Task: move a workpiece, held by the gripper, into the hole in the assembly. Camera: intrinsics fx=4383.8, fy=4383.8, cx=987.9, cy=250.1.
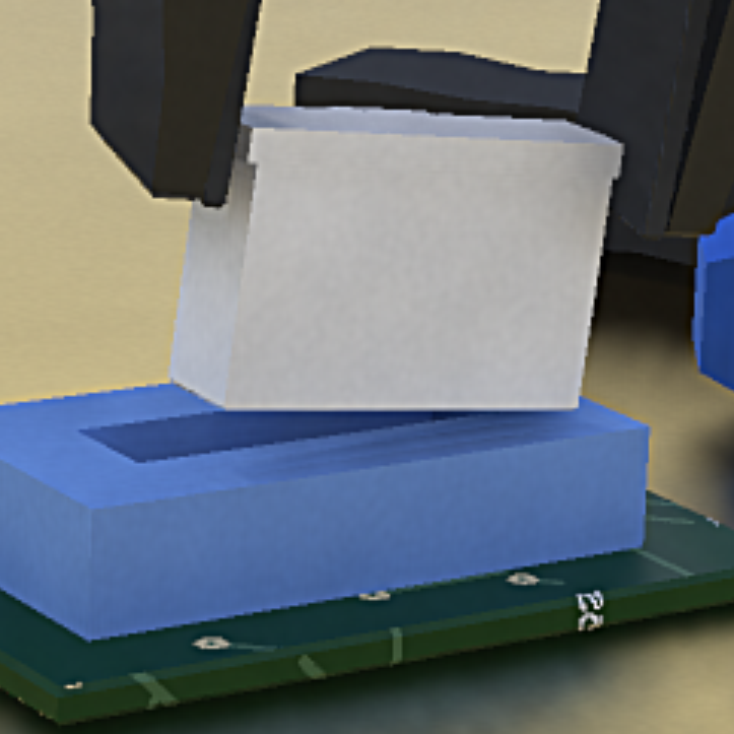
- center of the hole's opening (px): (291, 421)
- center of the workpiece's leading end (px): (376, 398)
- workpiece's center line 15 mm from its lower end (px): (411, 149)
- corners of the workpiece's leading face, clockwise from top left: (167, 383), (517, 384), (576, 412), (222, 412)
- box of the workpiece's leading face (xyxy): [167, 383, 576, 412]
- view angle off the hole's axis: 74 deg
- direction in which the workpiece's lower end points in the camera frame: [-0.16, 0.97, 0.16]
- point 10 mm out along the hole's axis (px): (298, 257)
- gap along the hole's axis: 0.22 cm
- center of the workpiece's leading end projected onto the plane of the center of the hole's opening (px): (374, 434)
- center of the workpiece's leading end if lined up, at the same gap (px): (293, 385)
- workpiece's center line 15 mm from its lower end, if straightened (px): (386, 149)
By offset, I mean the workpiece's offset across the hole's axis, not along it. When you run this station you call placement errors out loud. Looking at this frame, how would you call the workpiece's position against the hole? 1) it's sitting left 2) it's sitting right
2
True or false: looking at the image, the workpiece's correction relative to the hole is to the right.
False
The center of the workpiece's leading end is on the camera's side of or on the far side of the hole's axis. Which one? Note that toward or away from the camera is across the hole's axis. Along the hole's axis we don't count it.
camera's side
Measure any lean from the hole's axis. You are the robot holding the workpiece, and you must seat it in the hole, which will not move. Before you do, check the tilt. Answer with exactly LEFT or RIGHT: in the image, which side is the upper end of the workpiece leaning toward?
RIGHT
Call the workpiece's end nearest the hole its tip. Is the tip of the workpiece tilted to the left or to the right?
The tip is tilted to the left.
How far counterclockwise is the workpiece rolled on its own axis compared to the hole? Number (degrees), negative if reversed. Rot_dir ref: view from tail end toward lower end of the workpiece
-2
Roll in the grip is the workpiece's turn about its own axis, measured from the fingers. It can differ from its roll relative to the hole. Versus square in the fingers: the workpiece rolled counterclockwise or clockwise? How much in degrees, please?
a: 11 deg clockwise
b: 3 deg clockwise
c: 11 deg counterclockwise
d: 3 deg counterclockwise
c
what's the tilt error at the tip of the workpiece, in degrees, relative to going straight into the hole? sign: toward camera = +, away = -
+3°
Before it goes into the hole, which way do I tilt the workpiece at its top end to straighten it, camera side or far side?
Camera side
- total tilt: 7 deg
